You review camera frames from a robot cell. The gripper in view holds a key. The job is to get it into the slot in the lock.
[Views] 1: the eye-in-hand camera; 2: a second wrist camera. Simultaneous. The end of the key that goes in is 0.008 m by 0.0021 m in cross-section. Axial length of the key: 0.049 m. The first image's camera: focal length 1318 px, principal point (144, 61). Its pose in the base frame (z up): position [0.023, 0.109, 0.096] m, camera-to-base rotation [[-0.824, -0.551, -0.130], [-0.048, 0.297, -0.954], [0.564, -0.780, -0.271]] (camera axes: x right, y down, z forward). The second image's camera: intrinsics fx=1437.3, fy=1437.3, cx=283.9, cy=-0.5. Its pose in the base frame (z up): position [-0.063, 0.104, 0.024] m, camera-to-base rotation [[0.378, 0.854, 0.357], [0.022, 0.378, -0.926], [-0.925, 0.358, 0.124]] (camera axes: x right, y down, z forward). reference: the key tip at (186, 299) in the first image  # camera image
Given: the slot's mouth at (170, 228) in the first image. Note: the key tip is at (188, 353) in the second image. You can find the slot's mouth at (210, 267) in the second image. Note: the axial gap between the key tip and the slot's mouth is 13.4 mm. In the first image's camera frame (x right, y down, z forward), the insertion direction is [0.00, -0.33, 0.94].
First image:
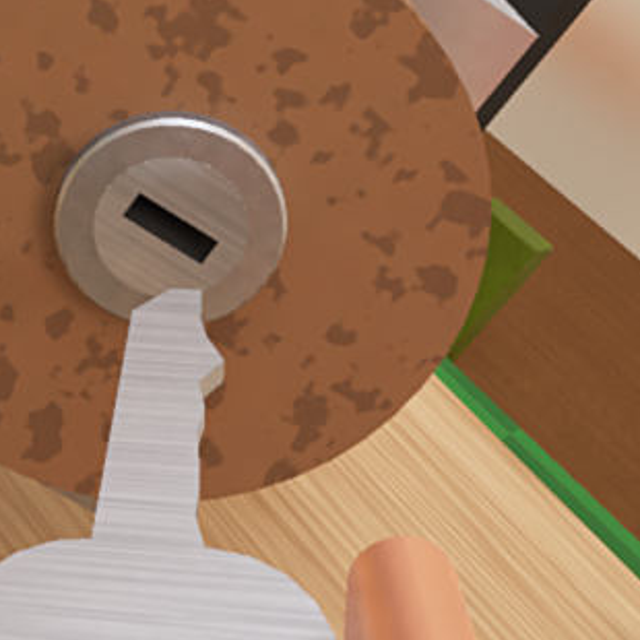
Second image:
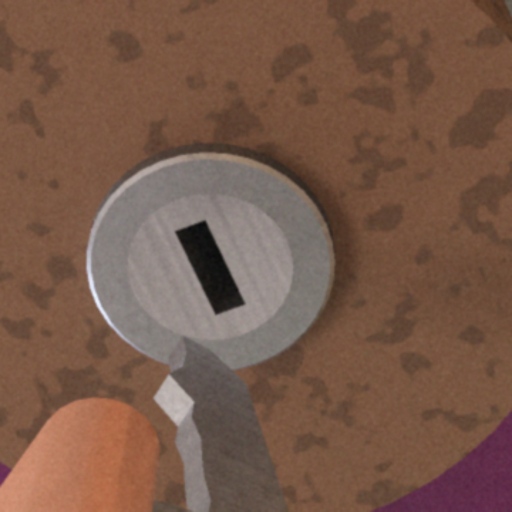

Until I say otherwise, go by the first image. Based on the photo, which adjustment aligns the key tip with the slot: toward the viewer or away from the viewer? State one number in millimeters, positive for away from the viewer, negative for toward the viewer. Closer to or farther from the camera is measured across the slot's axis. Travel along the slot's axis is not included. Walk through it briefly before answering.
The first image: tip at (186, 299), slot at (170, 228)
The second image: tip at (188, 353), slot at (210, 267)
Let g be the gap along the axis, d the offset away from the first image's camera, and s the offset to the right in the first image
s ≈ 1.0 mm
In the first image it looks 5.7 mm out along the axis: 0.44 g + 0.9 d - 0.01 s = 5.7
In the second image it looks 6.5 mm out along the axis: 0.5 g - 0.79 d - 0.36 s = 6.5
Solving: g = 13.4 mm, d = -0.2 mm
Final answer: +0.2
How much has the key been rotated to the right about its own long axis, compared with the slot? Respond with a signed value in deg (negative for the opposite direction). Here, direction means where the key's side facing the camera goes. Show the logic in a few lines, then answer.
Across its tip, its midline runs from (171, 298) to (201, 300)
Matched to the slot, that would run from (174, 292) to (198, 306)
So it's rolled about 34° to the left
Final answer: -34
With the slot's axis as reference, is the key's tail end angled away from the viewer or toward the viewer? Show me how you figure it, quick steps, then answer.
Tip at (186, 299)
30 mm back along its center line: (145, 617)
If it were straight, that would be at (201, 552)
The difference has a component of 69.8 px away from the viewer
At about 13.58 px/mm, that's 69.8 / 13.58 = 5.1 mm
Its tail end leans asin(5.1 / 30) = 10° that way, so its tip points toward the viewer
Final answer: Away
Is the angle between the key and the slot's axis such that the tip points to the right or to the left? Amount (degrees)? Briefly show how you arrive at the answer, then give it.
Tip at (186, 299)
30 mm back along its center line: (145, 617)
If it were straight, that would be at (201, 552)
The difference has a component of 59.6 px to the left
At about 16.67 px/mm, that's 59.6 / 16.67 = 3.6 mm
Its tail end leans asin(3.6 / 30) = 7° that way, so its tip points to the right
Final answer: Right, 7°
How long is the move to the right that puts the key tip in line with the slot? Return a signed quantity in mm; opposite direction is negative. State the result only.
-1.0
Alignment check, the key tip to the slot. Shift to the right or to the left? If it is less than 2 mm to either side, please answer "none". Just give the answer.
none
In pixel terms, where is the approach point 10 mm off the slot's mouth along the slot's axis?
(173, 282)
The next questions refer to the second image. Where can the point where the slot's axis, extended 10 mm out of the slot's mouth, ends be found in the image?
(204, 332)
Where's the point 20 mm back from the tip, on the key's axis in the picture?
(228, 504)
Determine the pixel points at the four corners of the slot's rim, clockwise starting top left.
(174, 230), (205, 219), (245, 304), (215, 315)
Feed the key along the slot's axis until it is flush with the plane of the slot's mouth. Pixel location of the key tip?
(198, 264)
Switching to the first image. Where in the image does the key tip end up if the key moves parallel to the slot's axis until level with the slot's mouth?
(181, 225)
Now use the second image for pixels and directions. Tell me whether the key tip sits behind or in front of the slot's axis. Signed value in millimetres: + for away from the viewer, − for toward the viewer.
-0.2
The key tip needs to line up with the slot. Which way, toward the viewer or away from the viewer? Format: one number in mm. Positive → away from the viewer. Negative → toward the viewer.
+0.2
